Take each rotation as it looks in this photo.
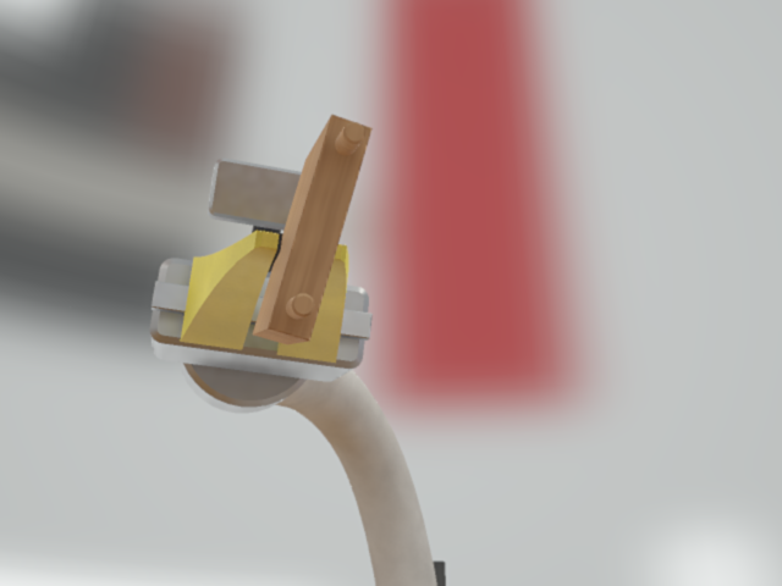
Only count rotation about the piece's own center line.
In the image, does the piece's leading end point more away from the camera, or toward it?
Toward

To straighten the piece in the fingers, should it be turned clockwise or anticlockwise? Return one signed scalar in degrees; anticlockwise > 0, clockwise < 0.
8
